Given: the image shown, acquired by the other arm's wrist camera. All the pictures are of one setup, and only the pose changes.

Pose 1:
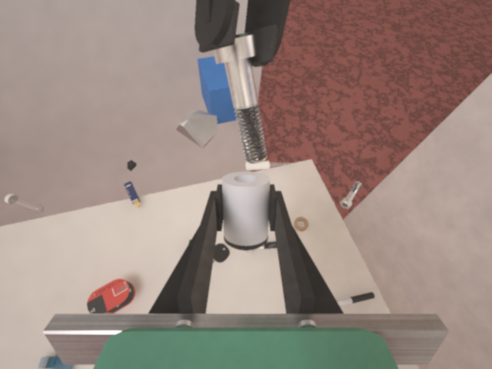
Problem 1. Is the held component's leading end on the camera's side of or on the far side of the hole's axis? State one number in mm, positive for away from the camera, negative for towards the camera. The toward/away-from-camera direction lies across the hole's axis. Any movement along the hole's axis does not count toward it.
-5

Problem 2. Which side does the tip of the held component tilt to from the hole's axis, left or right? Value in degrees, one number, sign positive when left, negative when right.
-10.7
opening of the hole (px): (245, 178)
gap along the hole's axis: 13 mm

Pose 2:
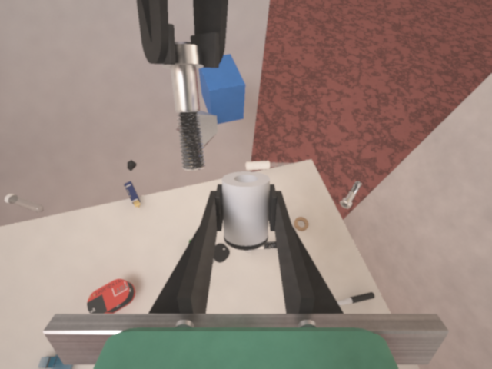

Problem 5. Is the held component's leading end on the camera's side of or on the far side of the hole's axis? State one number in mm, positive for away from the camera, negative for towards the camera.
-6

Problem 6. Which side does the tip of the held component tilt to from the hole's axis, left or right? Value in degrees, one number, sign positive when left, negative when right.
-2.3
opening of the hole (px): (245, 178)
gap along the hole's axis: 9 mm

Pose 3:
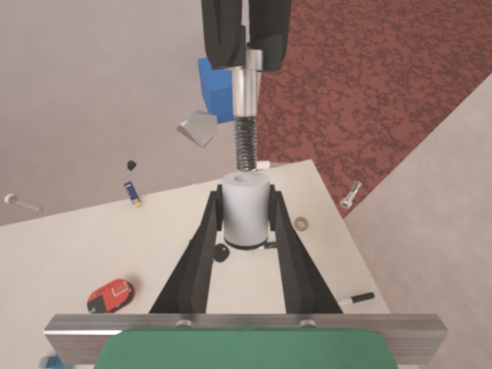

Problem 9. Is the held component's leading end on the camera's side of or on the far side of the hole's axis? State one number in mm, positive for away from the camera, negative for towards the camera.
-5

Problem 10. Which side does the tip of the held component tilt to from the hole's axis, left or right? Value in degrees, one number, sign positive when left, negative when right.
-0.8
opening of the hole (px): (245, 178)
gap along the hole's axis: 7 mm

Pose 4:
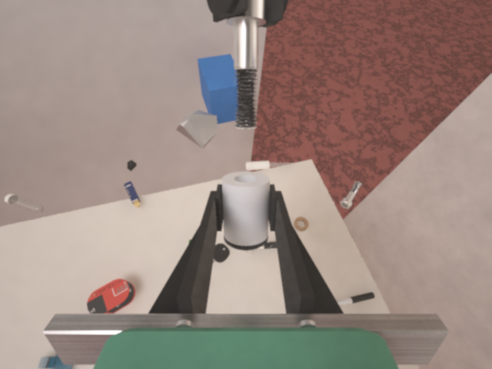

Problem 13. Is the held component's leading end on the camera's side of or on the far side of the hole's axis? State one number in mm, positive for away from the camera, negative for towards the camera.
0

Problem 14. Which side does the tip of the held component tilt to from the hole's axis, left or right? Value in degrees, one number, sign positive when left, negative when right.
0.0
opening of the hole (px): (245, 178)
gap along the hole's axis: 28 mm

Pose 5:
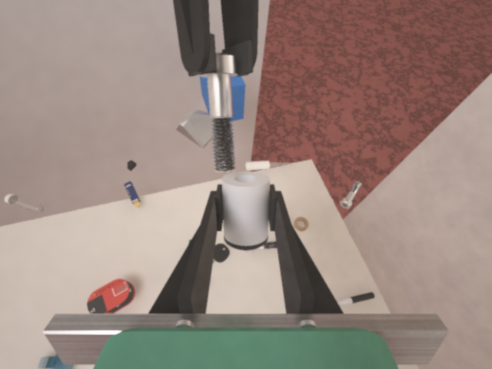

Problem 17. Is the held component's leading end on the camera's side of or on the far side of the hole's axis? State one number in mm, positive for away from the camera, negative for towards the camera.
-1

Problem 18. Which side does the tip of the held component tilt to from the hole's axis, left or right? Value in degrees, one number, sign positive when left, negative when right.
-2.1
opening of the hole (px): (245, 178)
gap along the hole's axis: 5 mm

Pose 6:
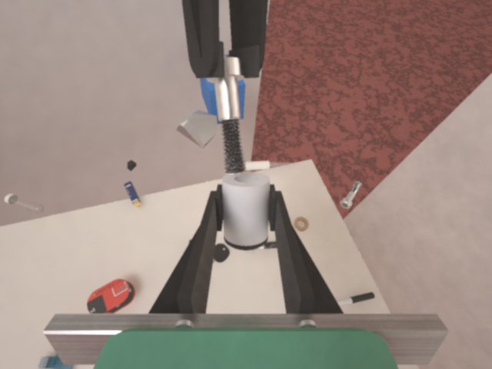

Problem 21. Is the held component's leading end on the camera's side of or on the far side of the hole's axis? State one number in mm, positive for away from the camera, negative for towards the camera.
-4

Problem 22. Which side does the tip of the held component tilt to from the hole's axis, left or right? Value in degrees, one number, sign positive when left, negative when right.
-5.2
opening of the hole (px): (245, 178)
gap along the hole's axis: 5 mm

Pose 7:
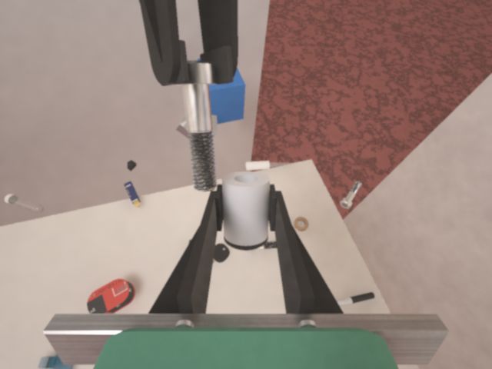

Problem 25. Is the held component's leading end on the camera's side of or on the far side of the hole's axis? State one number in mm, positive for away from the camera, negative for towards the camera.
-14

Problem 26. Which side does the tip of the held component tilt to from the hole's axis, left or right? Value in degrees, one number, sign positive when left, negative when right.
-2.4
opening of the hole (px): (245, 178)
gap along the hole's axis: 0 mm
